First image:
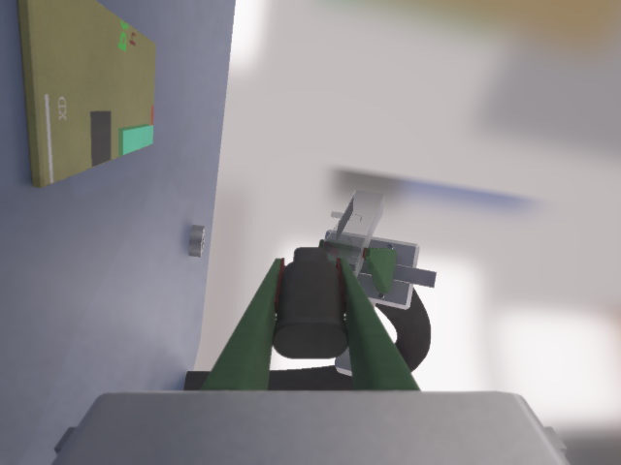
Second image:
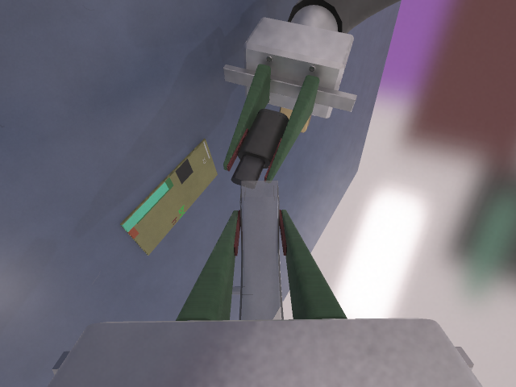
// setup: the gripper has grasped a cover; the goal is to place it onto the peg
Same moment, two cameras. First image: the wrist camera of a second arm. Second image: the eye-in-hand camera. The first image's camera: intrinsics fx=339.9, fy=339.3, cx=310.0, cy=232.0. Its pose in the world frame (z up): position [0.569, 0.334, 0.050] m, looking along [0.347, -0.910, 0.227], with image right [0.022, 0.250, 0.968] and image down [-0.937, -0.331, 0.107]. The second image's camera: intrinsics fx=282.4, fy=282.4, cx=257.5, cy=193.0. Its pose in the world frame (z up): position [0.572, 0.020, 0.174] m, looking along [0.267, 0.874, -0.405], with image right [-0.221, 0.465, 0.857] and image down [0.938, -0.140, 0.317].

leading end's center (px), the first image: (335, 270)
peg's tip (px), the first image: (310, 253)
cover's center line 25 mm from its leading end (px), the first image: (347, 245)
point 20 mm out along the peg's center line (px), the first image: (310, 237)
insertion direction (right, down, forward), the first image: [0.00, 0.40, -0.92]
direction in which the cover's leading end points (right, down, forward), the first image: [-0.35, 0.49, -0.80]
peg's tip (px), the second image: (243, 183)
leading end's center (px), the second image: (259, 184)
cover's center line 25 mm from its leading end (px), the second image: (260, 225)
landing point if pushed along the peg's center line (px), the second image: (262, 177)
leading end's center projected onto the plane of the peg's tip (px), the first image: (335, 275)
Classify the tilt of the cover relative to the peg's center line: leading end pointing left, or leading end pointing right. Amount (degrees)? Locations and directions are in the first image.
21 deg left
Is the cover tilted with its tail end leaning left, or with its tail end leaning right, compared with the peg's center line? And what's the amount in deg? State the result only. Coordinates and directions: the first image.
21 deg right
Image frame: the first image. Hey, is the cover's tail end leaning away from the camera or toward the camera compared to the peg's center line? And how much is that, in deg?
7 deg toward
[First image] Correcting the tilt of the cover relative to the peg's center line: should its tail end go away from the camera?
yes
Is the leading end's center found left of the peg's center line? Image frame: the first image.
no
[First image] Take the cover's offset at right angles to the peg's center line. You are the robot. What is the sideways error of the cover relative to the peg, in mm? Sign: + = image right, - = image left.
+12 mm
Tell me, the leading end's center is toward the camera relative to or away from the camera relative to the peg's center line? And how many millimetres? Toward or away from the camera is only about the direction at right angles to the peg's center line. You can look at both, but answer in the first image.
14 mm away
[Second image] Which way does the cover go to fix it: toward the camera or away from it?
Away from the camera, 15 mm.
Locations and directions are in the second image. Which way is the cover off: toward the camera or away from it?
Toward the camera, 15 mm.
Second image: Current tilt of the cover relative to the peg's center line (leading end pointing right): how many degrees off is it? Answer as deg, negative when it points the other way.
-22
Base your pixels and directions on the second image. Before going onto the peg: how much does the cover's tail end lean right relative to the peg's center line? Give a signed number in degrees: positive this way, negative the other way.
22
